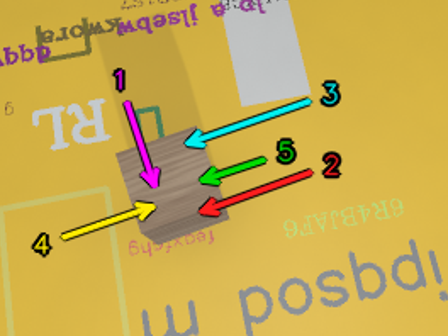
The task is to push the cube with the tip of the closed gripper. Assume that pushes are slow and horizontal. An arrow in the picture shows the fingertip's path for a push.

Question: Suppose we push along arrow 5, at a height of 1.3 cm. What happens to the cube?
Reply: It slides along with almost no turn.
